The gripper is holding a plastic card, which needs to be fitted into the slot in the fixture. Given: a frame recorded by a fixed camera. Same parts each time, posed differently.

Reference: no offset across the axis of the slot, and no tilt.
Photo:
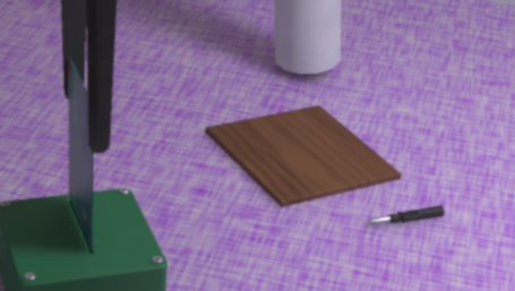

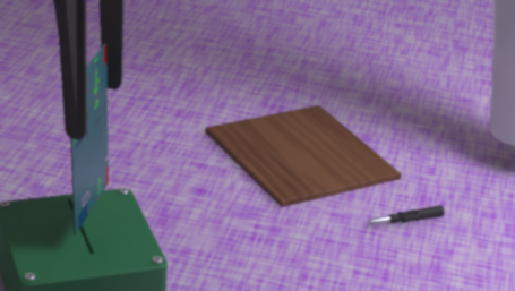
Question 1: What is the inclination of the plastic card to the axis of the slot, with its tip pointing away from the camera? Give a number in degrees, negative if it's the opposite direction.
0
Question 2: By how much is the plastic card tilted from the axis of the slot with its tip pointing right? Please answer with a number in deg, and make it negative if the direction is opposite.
2
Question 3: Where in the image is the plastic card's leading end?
(92, 208)
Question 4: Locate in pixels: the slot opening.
(80, 225)
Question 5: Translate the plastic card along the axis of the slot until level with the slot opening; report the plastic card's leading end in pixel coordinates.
(91, 224)

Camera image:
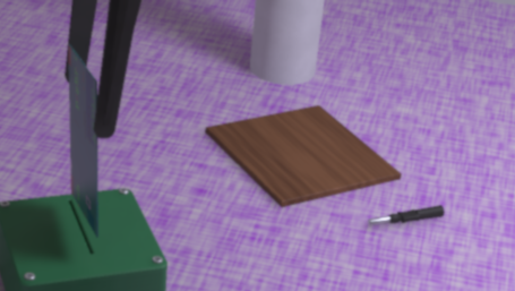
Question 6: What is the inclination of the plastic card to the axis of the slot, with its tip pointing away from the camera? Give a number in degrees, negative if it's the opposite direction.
-6
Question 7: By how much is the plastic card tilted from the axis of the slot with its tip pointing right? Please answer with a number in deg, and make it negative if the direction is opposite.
1
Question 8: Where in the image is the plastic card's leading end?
(84, 214)
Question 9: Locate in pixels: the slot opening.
(80, 225)
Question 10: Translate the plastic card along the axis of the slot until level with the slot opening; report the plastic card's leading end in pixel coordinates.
(84, 234)

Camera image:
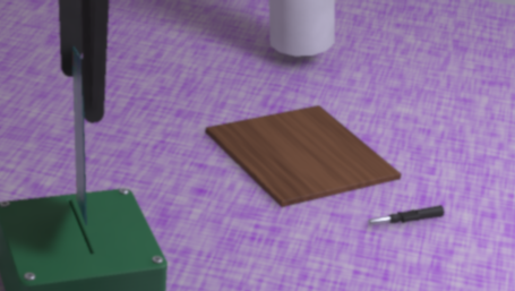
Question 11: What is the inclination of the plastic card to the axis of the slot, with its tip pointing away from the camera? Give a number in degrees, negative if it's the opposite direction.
-18
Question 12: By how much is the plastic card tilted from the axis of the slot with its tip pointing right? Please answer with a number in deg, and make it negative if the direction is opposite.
2
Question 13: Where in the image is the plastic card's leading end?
(81, 212)
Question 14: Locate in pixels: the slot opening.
(80, 225)
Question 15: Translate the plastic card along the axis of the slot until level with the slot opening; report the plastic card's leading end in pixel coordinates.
(81, 230)

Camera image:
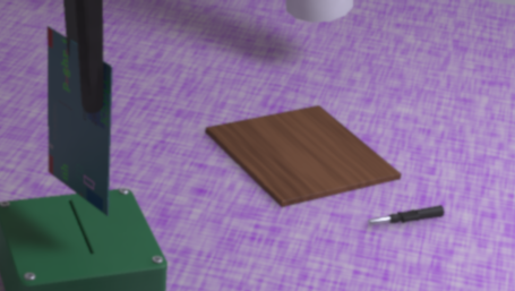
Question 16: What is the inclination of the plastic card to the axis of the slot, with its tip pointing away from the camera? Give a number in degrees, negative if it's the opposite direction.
-1
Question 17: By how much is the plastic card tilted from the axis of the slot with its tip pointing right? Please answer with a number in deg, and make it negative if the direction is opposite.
0
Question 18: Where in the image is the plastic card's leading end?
(77, 193)
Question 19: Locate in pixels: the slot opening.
(80, 225)
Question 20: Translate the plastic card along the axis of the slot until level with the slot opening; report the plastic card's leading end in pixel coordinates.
(77, 228)

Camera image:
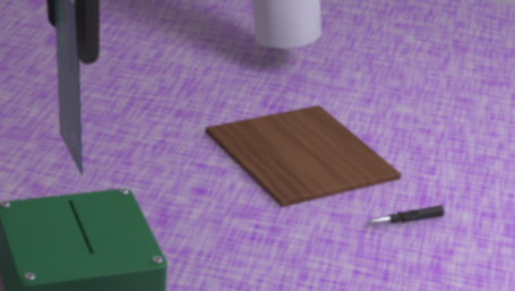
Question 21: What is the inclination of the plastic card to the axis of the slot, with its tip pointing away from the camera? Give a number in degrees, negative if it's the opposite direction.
-6
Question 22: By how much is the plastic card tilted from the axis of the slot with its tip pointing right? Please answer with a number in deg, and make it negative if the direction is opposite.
2
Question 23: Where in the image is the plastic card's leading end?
(70, 153)
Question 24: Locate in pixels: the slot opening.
(80, 225)
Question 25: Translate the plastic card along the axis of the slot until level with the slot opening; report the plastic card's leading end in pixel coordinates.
(70, 224)

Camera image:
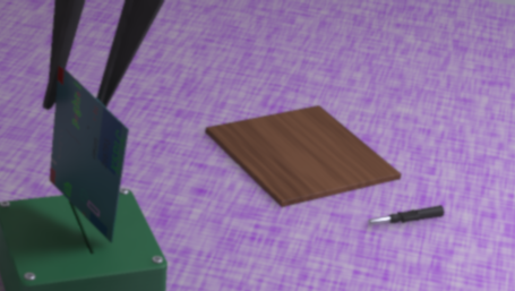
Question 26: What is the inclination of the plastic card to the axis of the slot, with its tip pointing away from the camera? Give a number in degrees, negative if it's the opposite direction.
16
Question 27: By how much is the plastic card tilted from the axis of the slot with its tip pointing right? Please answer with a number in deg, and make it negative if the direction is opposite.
-4
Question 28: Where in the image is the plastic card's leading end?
(80, 211)
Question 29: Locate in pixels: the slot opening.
(80, 225)
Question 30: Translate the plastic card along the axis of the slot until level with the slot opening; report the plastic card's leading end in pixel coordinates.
(80, 225)

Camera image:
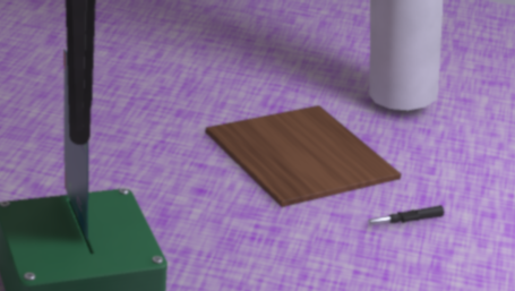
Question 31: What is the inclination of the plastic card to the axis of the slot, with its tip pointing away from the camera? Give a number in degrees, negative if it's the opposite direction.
0
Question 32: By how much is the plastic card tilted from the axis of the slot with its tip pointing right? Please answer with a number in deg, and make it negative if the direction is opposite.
0
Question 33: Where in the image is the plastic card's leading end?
(75, 212)
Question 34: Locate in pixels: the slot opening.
(80, 225)
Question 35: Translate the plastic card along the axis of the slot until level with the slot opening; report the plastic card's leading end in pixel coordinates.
(75, 216)
